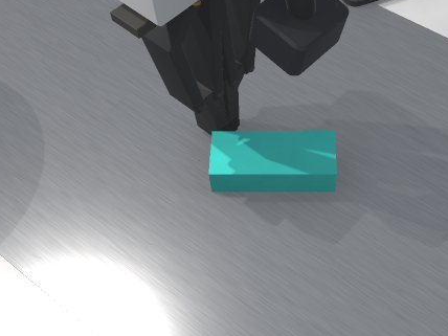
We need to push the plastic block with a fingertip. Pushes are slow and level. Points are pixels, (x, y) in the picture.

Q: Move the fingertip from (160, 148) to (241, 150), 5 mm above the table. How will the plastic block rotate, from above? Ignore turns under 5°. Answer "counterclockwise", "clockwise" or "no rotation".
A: clockwise
